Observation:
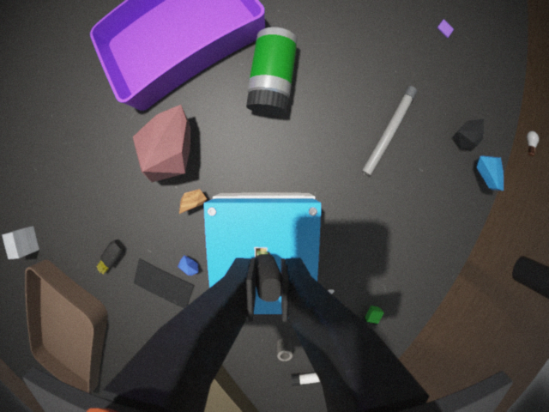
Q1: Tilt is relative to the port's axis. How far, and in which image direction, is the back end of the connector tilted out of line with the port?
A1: 8° to the right
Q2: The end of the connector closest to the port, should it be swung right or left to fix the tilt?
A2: It should be swung right.
